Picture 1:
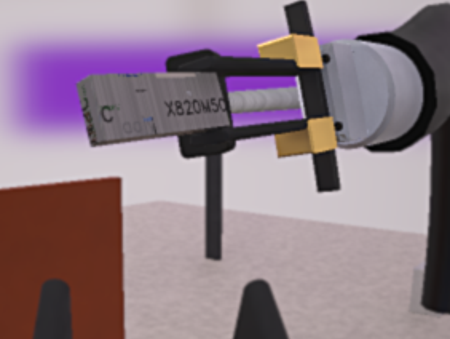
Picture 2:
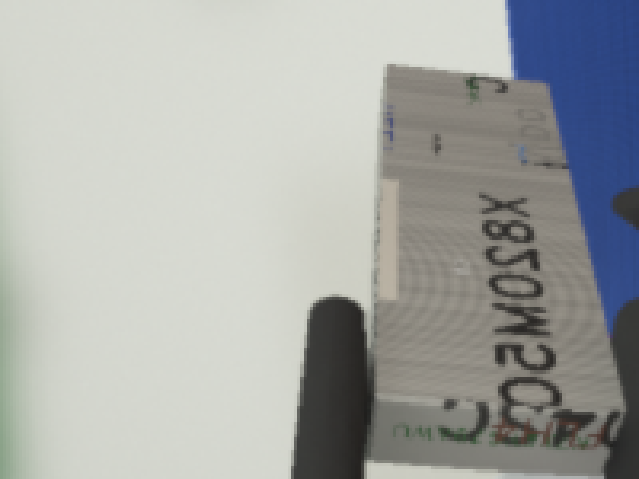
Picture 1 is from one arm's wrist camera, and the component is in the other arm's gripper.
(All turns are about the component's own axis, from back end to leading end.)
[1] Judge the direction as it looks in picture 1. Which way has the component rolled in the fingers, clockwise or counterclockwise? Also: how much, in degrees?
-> counterclockwise, 7 degrees
